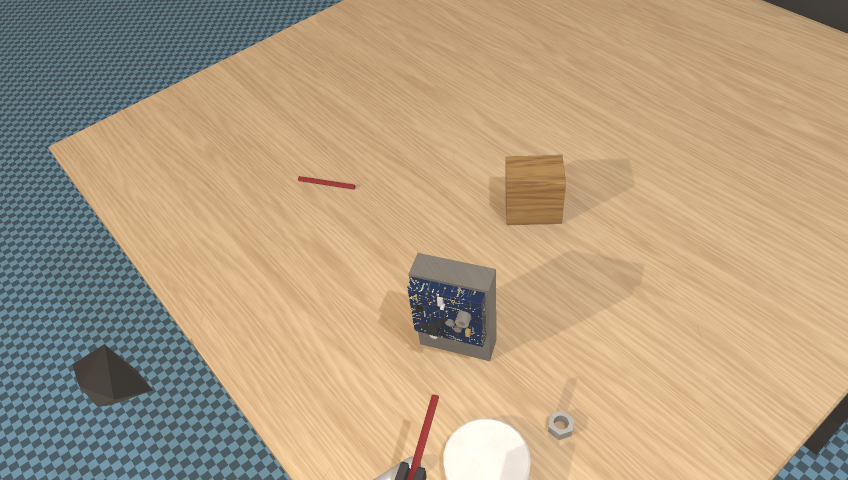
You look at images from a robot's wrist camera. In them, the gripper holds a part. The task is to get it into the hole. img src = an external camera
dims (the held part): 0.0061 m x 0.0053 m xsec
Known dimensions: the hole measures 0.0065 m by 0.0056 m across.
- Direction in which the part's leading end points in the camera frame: [0.28, -0.81, 0.51]
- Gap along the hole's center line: 66.9 mm
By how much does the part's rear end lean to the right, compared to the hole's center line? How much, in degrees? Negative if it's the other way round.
3
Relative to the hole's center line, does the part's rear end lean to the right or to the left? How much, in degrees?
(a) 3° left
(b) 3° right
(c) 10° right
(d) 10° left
b
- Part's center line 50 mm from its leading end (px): (416, 462)
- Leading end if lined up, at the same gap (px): (435, 396)
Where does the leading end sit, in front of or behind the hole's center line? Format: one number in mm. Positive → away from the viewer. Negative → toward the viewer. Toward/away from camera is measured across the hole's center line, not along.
-1.9
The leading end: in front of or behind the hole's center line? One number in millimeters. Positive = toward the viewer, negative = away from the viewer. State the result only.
1.9
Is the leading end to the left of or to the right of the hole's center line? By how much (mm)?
Left, 0.4 mm
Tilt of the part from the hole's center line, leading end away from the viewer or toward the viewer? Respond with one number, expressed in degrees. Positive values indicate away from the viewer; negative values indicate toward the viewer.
-6
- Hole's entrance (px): (461, 323)
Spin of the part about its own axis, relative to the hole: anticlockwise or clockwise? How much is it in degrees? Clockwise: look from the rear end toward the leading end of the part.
Hard to tell from this view: somewhere between 28° clockwise and 28° anticlockwise. I'd look again from closer, or from another side.
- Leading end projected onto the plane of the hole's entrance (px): (461, 322)
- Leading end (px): (435, 395)
